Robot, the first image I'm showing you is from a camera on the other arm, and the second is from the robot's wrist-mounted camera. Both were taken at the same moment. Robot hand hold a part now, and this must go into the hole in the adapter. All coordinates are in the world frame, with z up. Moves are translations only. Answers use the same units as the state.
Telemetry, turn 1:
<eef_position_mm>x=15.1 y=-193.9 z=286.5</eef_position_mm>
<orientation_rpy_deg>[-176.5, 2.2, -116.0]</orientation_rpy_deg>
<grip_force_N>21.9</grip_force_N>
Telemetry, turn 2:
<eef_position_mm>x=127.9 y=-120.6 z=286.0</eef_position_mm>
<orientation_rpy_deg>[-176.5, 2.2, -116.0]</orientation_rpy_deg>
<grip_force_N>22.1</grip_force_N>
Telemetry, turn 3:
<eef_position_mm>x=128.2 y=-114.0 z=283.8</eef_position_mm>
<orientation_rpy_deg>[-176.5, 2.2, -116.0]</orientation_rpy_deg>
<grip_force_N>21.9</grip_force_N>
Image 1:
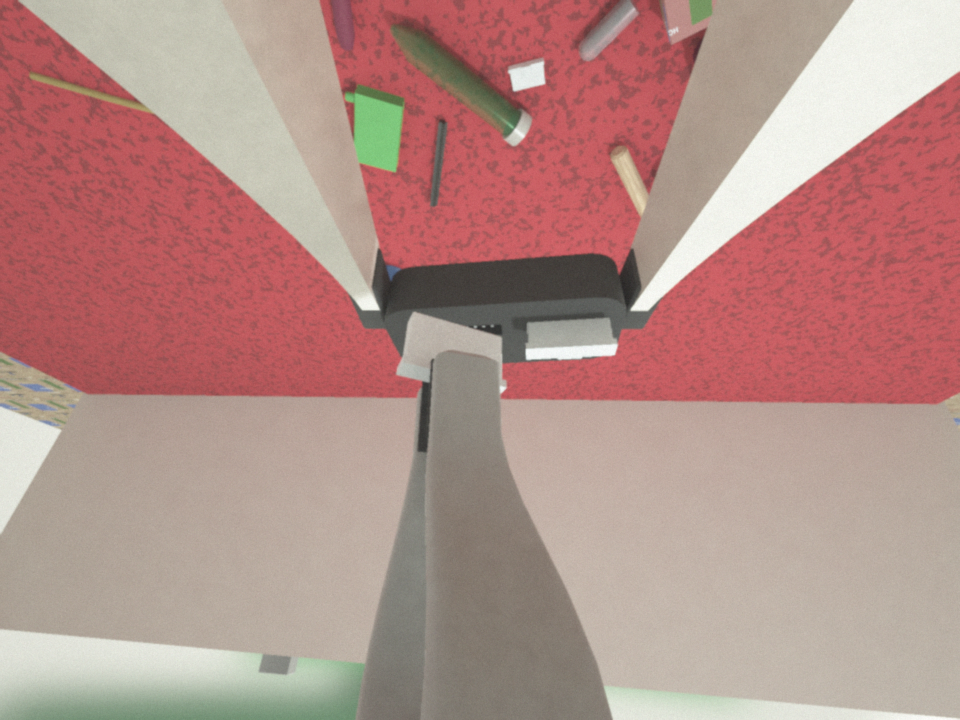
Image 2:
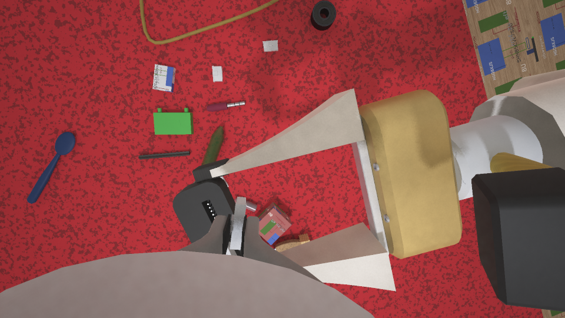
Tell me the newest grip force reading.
21.9 N
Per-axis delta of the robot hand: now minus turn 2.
x=0.3 y=6.6 z=-2.2
